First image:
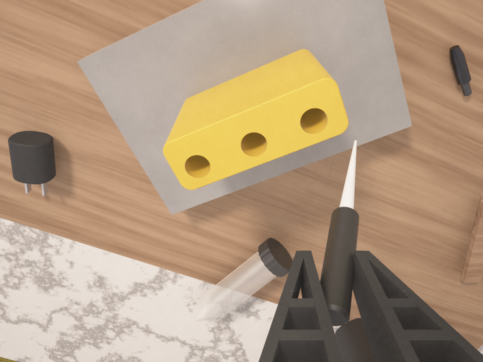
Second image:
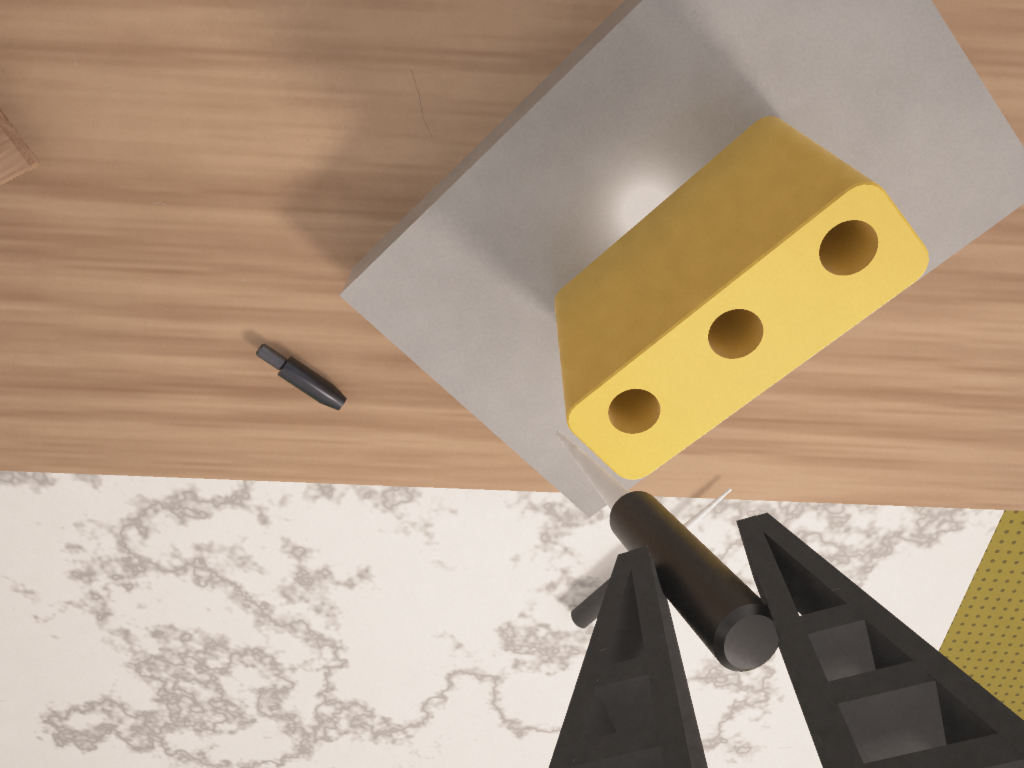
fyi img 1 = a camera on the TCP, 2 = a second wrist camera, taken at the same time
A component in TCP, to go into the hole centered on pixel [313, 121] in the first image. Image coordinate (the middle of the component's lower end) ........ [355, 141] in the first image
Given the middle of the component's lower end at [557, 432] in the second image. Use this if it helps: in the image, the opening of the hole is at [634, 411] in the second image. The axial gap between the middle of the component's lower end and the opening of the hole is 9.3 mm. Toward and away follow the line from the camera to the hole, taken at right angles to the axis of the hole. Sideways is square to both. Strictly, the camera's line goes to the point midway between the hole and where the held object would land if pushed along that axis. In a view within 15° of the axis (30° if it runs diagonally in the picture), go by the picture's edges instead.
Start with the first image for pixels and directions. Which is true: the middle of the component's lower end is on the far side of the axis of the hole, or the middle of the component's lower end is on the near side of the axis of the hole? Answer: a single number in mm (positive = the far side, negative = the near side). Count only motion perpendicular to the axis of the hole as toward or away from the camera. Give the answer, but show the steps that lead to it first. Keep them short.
The first image: tip at [355, 141], hole at [313, 121]
The second image: tip at [557, 432], hole at [634, 411]
Let g be the gap along the axis, d the offset away from the first image's camera, and s the offset to the right in the first image
s ≈ 11.9 mm
In the first image it looks 16.7 mm out along the axis: 0.38 g + 0.92 d - 0.08 s = 16.7
In the second image it looks 0.6 mm out along the axis: 0.52 g - 0.68 d + 0.52 s = 0.6
Solving: g = 9.3 mm, d = 15.3 mm
So: 15.3
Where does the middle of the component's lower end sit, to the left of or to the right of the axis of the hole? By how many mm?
11.9 mm right
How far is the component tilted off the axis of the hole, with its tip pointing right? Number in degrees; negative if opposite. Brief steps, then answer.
Tip at [355, 141]
50 mm back along its center line: [345, 212]
If it were straight, that would be at [392, 197]
The difference has a component of 48.5 px left
At about 2.91 px/mm, that's 48.5 / 2.91 = 16.7 mm
Its tail end leans asin(16.7 / 50) = 20° that way, so its tip points right
So: 20
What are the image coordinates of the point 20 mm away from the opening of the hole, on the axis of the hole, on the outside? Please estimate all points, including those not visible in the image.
[321, 137]
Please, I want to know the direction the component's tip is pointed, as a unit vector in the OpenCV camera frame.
[0.29, -0.60, 0.75]
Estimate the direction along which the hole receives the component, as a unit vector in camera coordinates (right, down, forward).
[0.00, -0.48, 0.88]
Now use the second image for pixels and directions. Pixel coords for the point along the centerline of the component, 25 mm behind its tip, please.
[588, 466]
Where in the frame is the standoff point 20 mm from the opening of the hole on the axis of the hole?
[645, 456]
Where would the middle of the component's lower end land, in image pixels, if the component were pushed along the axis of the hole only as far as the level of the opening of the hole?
[555, 412]
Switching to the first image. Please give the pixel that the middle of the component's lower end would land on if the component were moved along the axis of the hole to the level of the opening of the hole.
[350, 133]
